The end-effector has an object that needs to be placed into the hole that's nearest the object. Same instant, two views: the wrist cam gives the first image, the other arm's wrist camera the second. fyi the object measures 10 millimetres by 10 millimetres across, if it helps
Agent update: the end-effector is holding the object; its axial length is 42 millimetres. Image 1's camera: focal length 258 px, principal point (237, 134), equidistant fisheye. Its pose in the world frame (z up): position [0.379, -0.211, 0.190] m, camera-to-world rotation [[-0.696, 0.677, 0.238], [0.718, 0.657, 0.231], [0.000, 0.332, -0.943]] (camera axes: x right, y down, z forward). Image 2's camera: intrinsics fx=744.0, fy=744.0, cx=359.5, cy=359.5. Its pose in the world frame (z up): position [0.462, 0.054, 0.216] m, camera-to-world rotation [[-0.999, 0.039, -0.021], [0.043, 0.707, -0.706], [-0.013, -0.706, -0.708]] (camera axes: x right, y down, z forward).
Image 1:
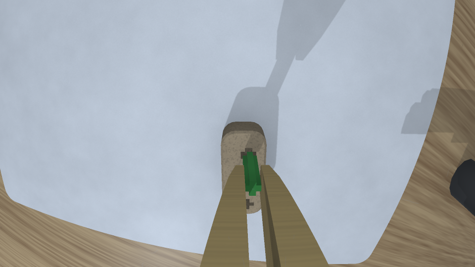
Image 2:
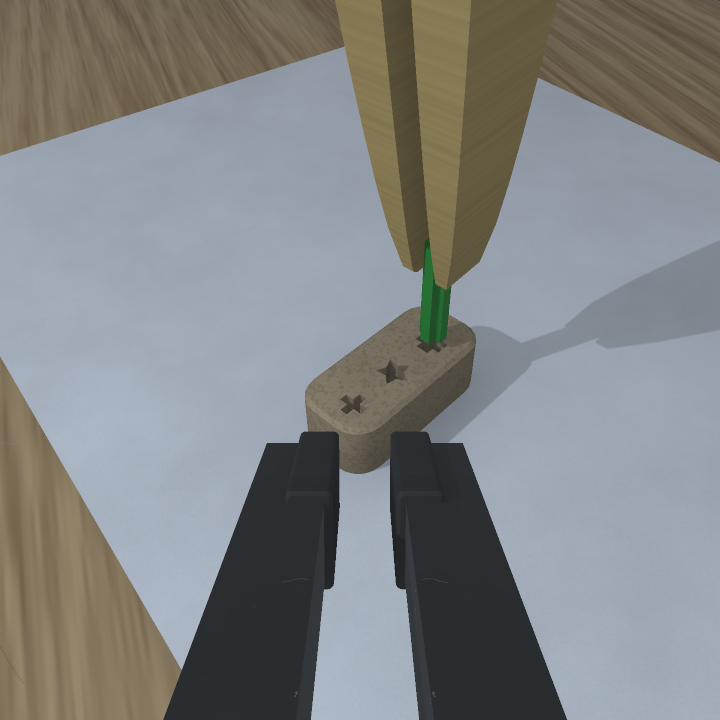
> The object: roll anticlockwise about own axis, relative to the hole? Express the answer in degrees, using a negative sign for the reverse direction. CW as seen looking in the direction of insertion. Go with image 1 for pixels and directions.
0.0
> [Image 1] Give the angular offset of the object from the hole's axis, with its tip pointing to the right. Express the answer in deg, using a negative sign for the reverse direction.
0.0
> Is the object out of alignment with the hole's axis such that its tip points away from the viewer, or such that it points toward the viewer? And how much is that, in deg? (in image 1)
Away, 0.1°
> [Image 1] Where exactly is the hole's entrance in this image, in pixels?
(248, 155)
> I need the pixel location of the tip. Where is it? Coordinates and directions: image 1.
(249, 158)
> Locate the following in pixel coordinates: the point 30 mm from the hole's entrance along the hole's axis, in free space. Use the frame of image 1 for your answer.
(250, 174)
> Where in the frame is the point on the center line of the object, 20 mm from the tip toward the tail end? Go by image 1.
(250, 170)
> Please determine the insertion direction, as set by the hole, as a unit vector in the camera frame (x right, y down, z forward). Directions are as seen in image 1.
[0.00, -0.33, 0.94]
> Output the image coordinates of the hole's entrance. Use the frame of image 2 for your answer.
(431, 342)
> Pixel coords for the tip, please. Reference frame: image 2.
(432, 334)
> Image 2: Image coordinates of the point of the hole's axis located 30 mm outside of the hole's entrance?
(436, 281)
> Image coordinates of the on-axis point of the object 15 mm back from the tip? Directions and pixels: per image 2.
(435, 304)
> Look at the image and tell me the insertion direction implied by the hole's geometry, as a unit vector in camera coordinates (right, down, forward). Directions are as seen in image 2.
[0.01, 0.71, 0.71]
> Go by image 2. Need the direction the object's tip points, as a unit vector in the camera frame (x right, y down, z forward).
[0.01, 0.71, 0.71]
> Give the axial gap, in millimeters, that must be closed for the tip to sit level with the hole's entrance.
4.4 mm
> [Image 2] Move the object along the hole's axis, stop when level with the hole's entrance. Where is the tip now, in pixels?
(432, 343)
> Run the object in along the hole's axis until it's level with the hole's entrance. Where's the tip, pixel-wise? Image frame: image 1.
(249, 155)
